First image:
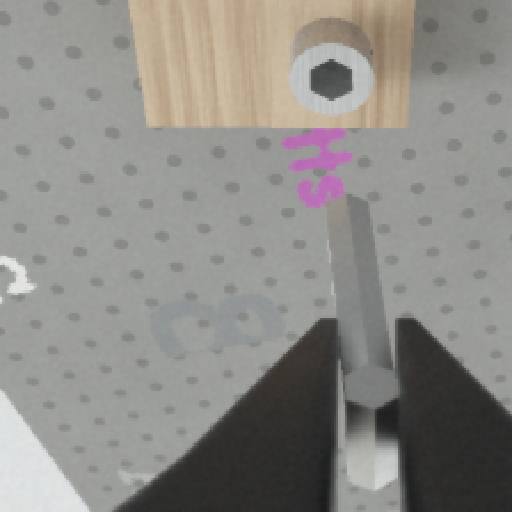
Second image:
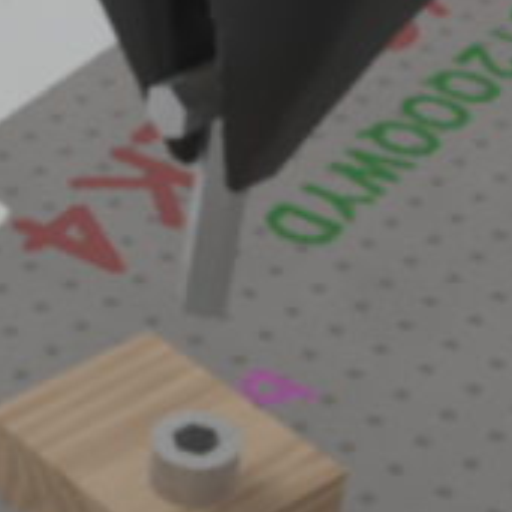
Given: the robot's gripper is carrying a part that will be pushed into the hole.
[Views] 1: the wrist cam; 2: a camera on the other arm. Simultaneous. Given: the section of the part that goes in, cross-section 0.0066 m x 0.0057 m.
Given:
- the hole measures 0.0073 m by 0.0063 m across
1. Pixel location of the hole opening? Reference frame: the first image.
(331, 80)
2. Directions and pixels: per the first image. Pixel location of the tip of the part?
(346, 210)
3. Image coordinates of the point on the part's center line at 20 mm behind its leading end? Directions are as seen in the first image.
(360, 317)
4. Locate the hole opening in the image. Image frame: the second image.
(196, 439)
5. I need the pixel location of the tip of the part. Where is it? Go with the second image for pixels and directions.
(200, 305)
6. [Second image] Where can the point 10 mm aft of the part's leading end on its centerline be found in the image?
(211, 242)
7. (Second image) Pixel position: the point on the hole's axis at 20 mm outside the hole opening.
(209, 321)
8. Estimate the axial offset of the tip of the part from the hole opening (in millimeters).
25.2 mm
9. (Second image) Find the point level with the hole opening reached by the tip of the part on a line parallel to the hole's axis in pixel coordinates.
(185, 456)
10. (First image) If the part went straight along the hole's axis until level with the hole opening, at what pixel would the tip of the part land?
(343, 101)
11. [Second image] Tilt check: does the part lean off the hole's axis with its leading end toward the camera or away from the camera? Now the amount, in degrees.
Away, 3°
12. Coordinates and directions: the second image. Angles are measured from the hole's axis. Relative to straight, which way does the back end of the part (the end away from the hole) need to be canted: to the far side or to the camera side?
Far side
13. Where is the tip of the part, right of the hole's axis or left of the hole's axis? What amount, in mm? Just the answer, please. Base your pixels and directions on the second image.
Left, 1.2 mm
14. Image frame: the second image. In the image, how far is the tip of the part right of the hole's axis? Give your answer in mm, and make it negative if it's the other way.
-1.2
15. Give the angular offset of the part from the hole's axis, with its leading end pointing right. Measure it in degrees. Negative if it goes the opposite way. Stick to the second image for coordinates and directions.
-3
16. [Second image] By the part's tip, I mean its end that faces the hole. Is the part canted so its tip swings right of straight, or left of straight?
Left
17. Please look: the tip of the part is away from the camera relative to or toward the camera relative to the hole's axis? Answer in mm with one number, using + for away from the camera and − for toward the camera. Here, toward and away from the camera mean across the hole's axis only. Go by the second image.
-4.0
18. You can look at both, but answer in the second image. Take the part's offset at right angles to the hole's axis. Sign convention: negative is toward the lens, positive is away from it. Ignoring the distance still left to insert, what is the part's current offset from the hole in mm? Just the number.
-4.0
